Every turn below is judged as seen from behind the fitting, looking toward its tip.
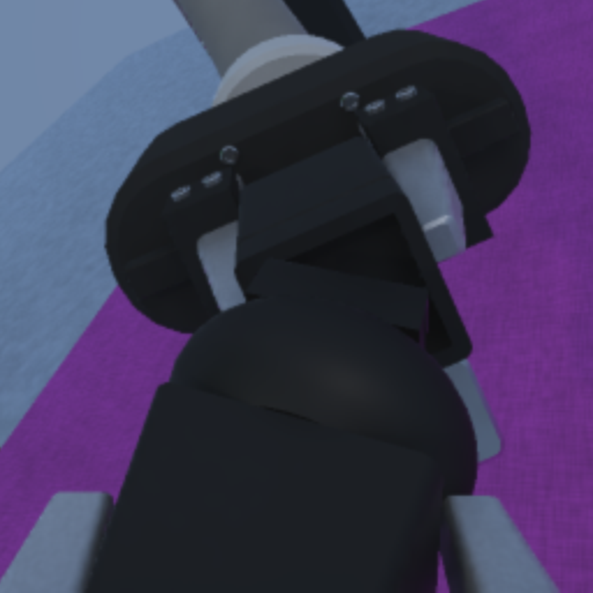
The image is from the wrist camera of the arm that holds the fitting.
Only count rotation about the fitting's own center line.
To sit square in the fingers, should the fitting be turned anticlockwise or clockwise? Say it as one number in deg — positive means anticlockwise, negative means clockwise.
-3
